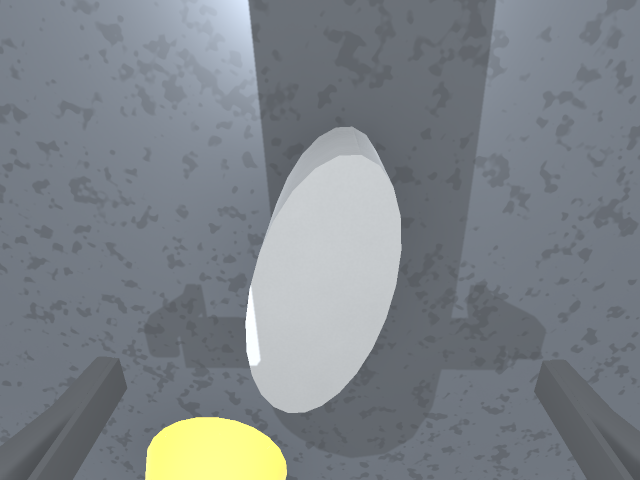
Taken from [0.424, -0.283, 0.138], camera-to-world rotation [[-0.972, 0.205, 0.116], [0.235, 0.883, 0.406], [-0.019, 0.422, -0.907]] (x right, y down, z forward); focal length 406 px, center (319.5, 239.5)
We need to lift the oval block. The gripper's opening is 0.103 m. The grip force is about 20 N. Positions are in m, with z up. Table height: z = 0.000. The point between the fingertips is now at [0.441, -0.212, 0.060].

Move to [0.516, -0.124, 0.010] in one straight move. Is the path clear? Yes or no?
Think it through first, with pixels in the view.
Path of the gripper's tip: [328, 374] to [216, 462]
Height above the table: 0.060 m to 0.010 m
Nothing is in the way.
Answer: Yes
